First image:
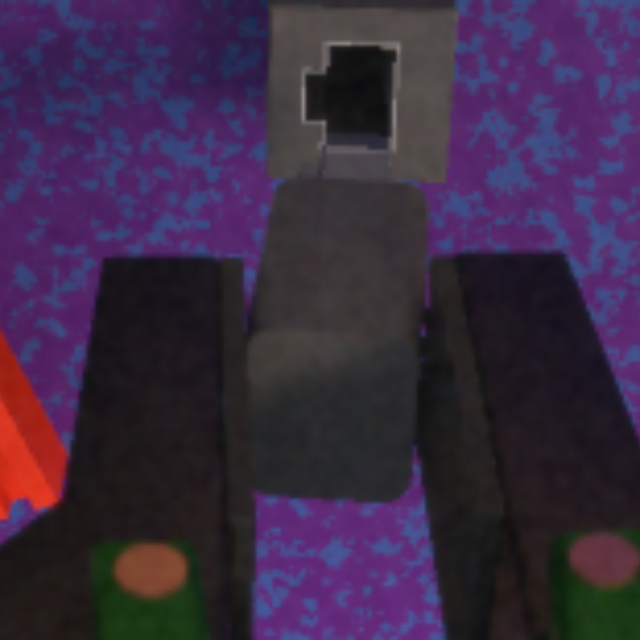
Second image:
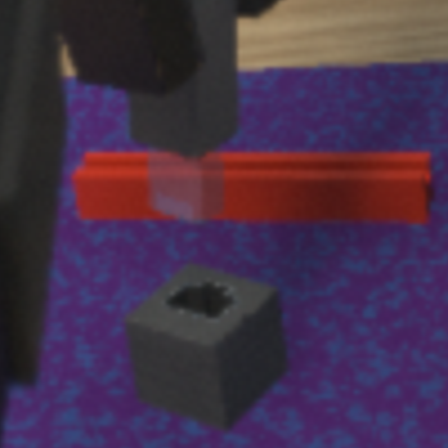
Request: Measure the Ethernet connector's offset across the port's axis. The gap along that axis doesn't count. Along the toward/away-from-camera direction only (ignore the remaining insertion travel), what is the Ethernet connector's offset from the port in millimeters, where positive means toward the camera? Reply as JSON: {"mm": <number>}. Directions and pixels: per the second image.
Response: {"mm": -0.8}
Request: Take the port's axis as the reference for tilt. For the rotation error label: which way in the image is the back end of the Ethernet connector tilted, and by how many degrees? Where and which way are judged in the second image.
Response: Right, 6°
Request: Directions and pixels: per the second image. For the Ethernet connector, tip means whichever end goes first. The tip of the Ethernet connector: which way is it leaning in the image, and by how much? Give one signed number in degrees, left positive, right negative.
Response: 6°
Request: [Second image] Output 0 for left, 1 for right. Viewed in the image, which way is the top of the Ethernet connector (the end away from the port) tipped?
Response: 1
